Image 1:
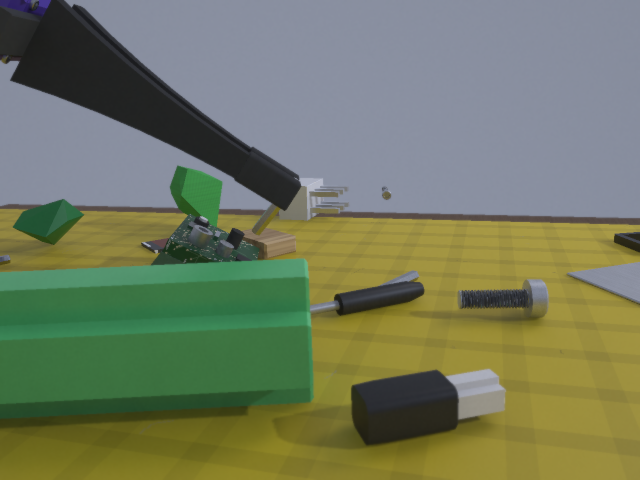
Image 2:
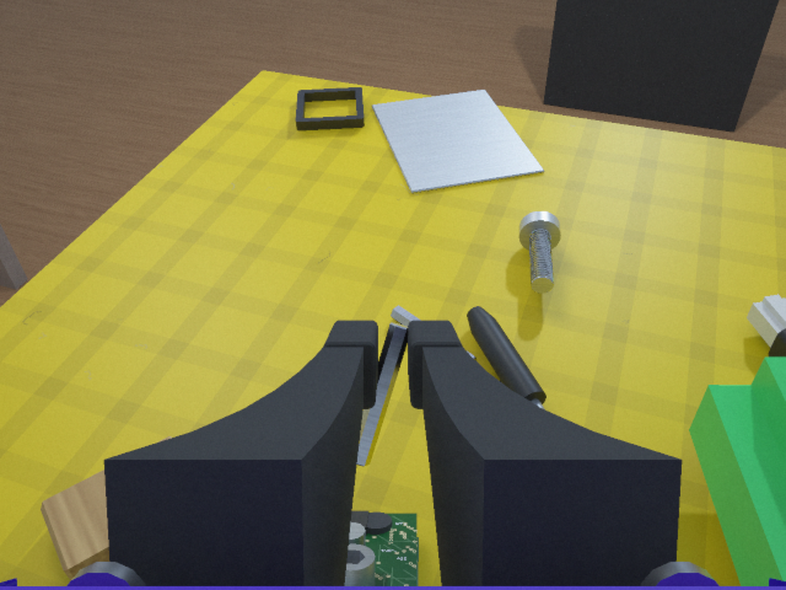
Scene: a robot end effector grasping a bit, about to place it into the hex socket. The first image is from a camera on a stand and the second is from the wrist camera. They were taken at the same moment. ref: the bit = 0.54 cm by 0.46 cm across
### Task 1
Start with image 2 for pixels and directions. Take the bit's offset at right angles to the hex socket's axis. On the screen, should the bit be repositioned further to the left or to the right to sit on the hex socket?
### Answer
It should be repositioned further to the left.

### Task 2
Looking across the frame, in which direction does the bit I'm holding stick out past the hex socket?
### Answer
To the right.

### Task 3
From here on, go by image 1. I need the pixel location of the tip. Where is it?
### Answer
(255, 231)

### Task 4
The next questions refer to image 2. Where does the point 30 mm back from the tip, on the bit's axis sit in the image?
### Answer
(395, 343)

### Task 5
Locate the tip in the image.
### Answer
(358, 462)

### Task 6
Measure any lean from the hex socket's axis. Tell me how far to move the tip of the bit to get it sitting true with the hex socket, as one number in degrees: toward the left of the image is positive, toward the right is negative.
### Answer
-18°

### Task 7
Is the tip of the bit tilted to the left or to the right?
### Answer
The tip is tilted to the left.

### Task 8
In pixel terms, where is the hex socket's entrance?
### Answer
(351, 556)

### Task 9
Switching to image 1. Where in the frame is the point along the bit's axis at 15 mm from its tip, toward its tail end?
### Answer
(272, 210)

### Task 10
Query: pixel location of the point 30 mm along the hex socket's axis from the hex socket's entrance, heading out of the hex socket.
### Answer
(231, 175)

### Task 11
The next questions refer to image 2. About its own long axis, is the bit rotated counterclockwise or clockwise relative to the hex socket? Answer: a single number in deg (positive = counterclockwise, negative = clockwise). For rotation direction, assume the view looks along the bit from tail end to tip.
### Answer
2

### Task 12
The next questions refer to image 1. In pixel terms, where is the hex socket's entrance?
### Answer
(203, 229)

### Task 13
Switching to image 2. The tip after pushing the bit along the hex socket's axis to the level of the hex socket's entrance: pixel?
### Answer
(359, 502)

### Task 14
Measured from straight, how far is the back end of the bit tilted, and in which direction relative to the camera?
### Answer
7°, away from the camera

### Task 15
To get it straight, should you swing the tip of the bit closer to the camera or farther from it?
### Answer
farther

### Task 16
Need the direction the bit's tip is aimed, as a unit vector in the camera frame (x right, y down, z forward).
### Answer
[-0.29, 0.95, 0.08]

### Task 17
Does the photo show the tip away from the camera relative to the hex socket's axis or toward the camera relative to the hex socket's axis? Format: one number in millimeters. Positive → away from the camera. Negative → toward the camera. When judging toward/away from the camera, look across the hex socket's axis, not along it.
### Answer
22.6

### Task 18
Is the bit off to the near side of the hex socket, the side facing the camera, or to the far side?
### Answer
far

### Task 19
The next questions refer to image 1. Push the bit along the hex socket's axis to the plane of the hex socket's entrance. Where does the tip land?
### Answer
(246, 250)

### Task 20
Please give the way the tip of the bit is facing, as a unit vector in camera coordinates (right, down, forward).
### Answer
[-0.58, 0.68, 0.45]
